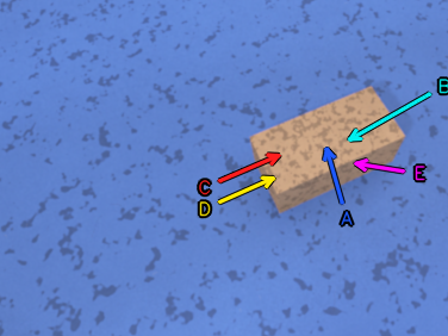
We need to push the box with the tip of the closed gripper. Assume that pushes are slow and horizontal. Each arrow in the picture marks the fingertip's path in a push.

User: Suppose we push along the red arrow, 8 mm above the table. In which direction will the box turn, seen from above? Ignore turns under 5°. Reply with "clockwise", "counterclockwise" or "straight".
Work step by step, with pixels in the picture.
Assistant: The push goes from (219, 180) to (278, 155).
In the picture, it goes mostly right.
The center of mass is at (325, 149). Projected to the push's height, it's at (324, 156).
The push's line passes above the center of mass.
Pushing right, above the center of mass, turns it clockwise.
Answer: clockwise
